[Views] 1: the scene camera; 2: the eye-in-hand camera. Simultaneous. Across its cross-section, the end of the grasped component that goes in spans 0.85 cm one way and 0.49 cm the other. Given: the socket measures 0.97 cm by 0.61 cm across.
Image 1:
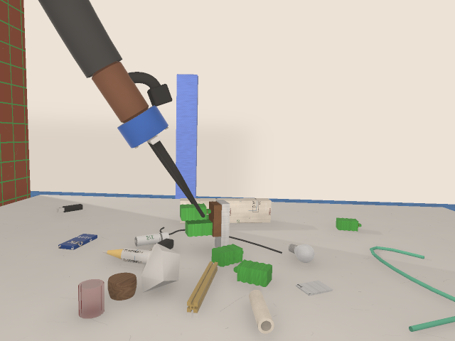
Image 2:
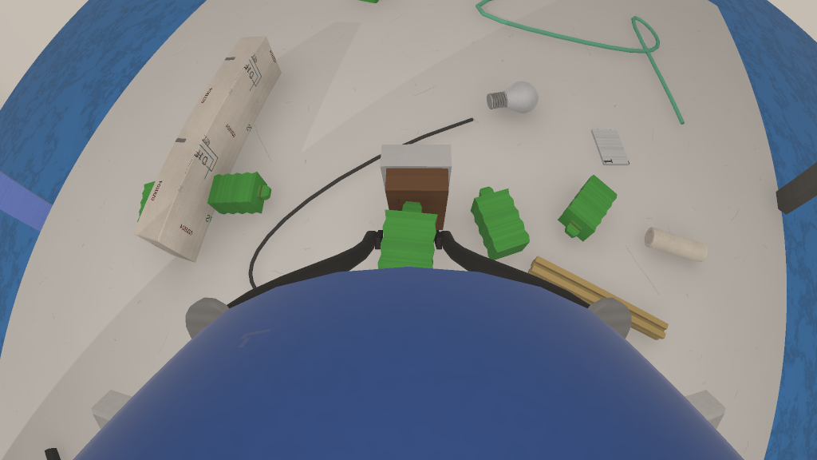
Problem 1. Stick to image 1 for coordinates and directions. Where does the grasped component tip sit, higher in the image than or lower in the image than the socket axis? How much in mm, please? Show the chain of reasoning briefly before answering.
Tip at (210, 211), socket at (210, 210)
Gap along the axis ≈ 0.4 mm
Pushed straight in, it lands at (210, 211)
Its miss has a component of 0.3 px toward the bottom of the picture
Scale that way ≈ 0.7 px/mm
Offset = 0.3 / 0.7 = 0.4 mm
Final answer: 0.4 mm lower
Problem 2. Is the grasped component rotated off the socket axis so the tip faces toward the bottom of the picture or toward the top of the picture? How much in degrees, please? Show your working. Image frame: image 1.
Tip at (210, 211)
30 mm back along its center line: (189, 212)
If it were straight, that would be at (190, 212)
The difference has a component of 0.1 px toward the bottom of the picture
At about 0.71 px/mm, that's 0.1 / 0.71 = 0.1 mm
Its back end leans asin(0.1 / 30) = 0° that way
Final answer: 0°
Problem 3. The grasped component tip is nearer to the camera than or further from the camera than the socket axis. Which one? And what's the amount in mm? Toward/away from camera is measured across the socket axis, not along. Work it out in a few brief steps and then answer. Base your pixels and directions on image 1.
Image 1: tip at (210, 211), socket at (210, 210)
Image 2: tip at (412, 203), socket at (409, 202)
Let g be the gap along the axis, d the offset away from image 1's camera, and s the offset downward in image 1
s ≈ 0.4 mm
In image 1 it looks 0.0 mm out along the axis: 0.96 g + 0.27 d = 0.0
In image 2 it looks 1.5 mm across the axis (right is positive): -0.96 d + 0.27 s = 1.5
Solving: g = 0.4 mm, d = -1.4 mm
Final answer: 1.4 mm nearer
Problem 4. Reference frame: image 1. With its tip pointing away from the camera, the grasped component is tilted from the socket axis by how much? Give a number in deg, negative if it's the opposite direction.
-5
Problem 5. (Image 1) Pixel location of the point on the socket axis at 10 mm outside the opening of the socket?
(203, 211)
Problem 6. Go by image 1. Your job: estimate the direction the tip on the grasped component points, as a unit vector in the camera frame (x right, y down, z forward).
[0.97, -0.02, 0.24]
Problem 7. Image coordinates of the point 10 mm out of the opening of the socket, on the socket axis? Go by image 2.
(409, 222)
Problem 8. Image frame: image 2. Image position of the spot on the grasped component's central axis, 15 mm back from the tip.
(409, 234)
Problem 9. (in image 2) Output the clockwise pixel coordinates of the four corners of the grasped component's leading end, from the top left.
(406, 201), (419, 202), (419, 205), (406, 204)
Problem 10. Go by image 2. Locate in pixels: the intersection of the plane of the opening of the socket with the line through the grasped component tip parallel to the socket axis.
(412, 202)
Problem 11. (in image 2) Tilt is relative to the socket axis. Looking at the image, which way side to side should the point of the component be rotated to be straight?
Left
